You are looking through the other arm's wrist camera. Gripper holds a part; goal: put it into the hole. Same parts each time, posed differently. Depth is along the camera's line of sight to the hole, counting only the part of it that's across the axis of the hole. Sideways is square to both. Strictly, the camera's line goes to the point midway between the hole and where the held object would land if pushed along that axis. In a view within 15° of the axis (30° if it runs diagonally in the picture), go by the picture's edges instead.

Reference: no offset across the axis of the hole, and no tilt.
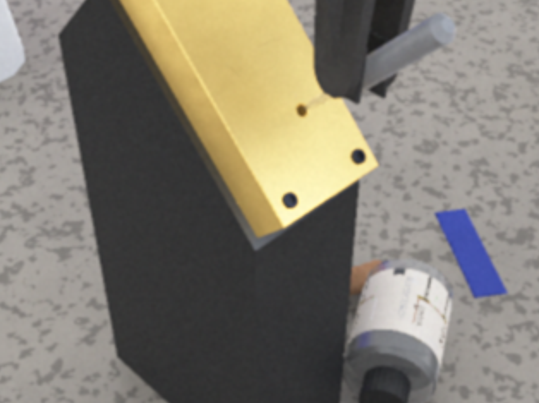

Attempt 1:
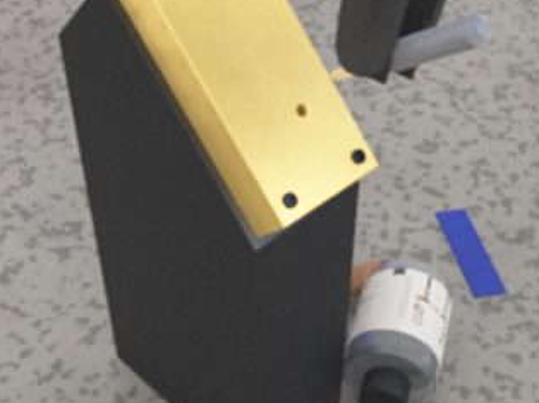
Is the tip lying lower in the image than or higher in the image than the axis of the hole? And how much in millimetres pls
4.1 mm higher
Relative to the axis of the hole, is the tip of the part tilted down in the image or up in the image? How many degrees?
8° up
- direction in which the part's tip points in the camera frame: [-0.46, -0.02, 0.89]

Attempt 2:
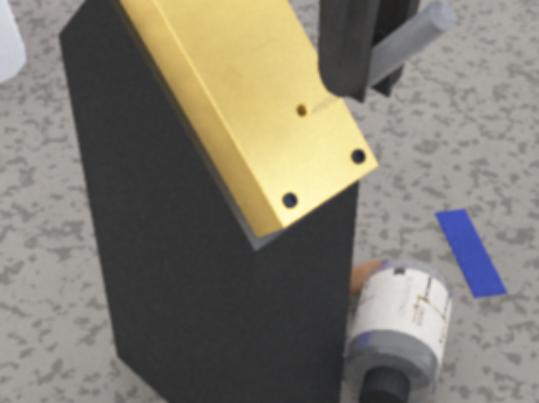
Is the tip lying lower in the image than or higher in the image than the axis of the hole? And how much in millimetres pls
2.1 mm lower
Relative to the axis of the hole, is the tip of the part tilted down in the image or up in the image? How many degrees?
5° down
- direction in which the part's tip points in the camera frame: [-0.43, 0.21, 0.88]

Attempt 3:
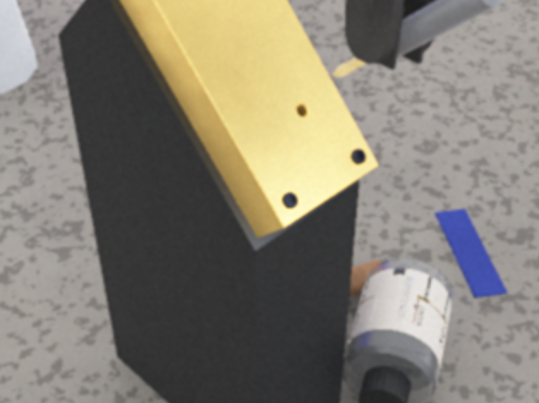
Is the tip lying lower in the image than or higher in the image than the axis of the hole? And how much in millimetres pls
3.8 mm higher
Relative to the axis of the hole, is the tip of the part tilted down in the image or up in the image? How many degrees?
2° up
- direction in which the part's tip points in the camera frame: [-0.48, 0.11, 0.87]

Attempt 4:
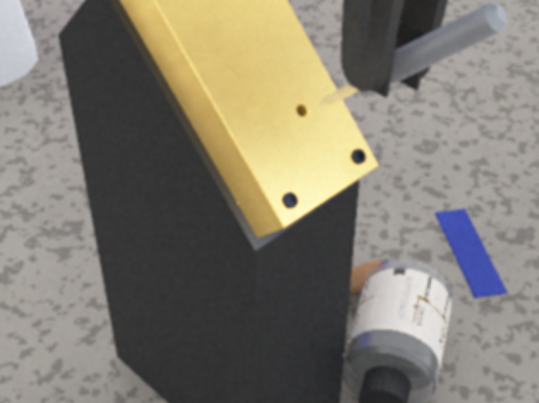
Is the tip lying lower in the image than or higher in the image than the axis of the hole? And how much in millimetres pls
0.9 mm lower
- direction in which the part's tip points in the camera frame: [-0.62, 0.20, 0.76]
